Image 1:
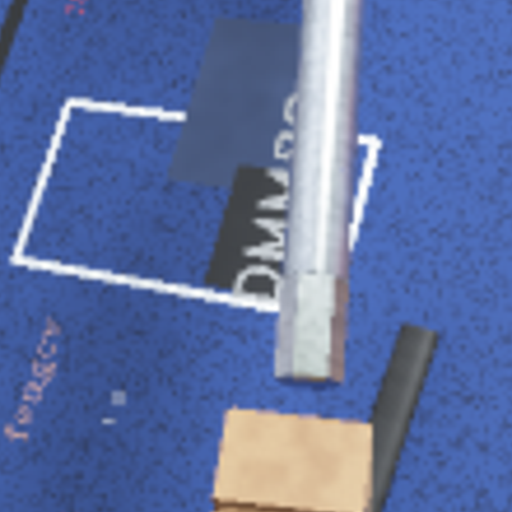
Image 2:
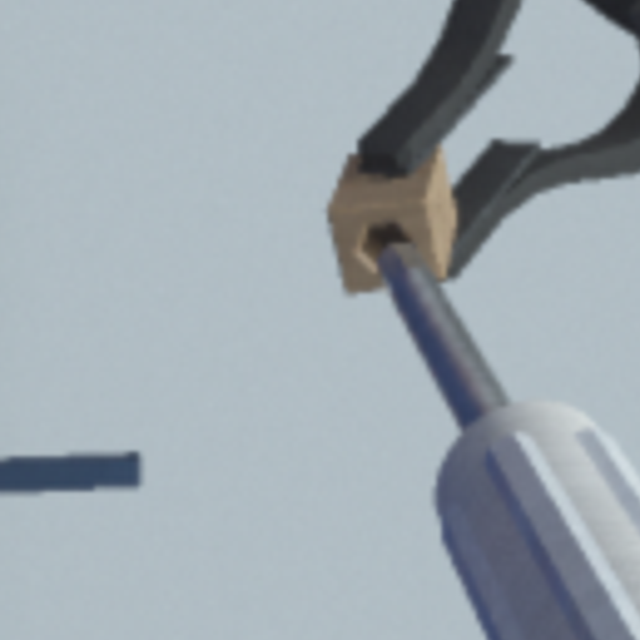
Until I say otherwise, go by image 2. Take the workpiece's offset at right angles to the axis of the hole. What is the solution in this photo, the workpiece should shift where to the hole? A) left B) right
A
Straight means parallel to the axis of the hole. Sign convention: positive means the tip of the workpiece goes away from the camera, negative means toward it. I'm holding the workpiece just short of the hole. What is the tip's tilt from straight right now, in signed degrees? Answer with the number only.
7
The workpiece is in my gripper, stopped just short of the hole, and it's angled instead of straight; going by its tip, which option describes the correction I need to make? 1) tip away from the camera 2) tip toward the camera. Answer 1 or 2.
2
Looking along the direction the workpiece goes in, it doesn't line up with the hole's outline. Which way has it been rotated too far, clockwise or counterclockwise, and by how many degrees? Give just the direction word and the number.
clockwise 24
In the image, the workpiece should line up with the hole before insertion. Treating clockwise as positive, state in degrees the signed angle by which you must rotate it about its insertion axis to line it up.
-24°
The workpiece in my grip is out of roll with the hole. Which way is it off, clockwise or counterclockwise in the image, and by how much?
Clockwise, by 24°.
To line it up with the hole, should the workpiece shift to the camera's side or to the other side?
the other side
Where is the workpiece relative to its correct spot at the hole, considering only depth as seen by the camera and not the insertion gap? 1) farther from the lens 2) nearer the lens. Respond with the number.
2
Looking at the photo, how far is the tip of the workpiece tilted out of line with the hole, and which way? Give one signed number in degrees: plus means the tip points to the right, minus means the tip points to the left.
-18°
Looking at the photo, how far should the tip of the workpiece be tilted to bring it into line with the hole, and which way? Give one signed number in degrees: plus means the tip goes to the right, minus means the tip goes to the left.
18°
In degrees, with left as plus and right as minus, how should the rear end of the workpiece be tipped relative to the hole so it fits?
+18°
